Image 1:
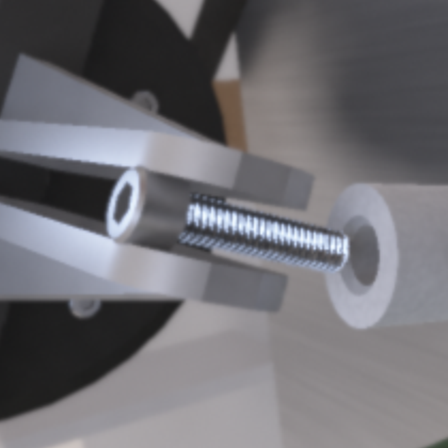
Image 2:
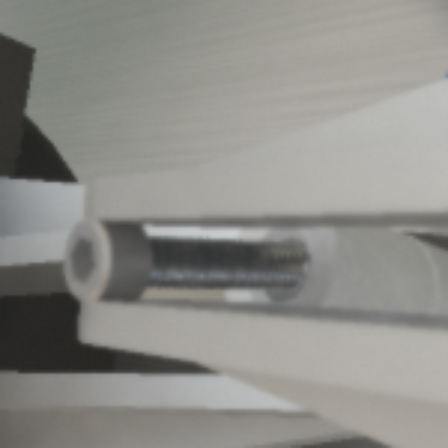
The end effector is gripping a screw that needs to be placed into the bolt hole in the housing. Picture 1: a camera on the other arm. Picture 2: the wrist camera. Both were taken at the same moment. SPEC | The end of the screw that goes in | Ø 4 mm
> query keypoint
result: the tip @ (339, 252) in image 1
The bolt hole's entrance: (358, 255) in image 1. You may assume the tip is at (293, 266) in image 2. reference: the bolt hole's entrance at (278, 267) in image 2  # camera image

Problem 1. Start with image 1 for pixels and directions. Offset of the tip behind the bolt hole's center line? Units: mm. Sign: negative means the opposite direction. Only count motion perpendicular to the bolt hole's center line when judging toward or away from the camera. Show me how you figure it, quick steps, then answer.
Image 1: tip at (339, 252), bolt hole at (358, 255)
Image 2: tip at (293, 266), bolt hole at (278, 267)
Let g be the gap along the axis, d the offset away from image 1's camera, and s the offset downward in image 1
s ≈ -0.3 mm
In image 1 it looks 1.7 mm out along the axis: 0.86 g + 0.5 d = 1.7
In image 2 it looks -1.1 mm out along the axis: 0.75 g - 0.63 d + 0.22 s = -1.1
Solving: g = 0.6 mm, d = 2.4 mm
Answer: 2.4
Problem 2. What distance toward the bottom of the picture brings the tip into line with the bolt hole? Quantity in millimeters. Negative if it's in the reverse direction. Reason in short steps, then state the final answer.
Tip at (339, 252), bolt hole at (358, 255)
Gap along the axis ≈ 0.6 mm
Pushed straight in, it lands at (344, 252)
Its miss has a component of 3.1 px toward the top of the picture
Scale that way ≈ 10.97 px/mm
Offset = 3.1 / 10.97 = 0.3 mm
Answer: 0.3
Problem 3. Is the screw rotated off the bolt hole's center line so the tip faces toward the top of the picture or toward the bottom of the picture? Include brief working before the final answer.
Tip at (339, 252)
10 mm back along its center line: (240, 230)
If it were straight, that would be at (233, 256)
The difference has a component of 25.8 px toward the top of the picture
At about 11.89 px/mm, that's 25.8 / 11.89 = 2.2 mm
Its back end leans asin(2.2 / 10) = 13° that way, so its tip points toward the bottom of the picture
Answer: down
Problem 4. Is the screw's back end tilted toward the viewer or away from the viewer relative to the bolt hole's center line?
toward
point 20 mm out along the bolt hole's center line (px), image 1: (124, 263)
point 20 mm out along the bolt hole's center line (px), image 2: (83, 200)
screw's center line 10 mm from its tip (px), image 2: (193, 263)
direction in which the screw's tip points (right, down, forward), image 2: [0.81, 0.08, 0.58]
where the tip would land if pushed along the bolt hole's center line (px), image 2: (298, 268)
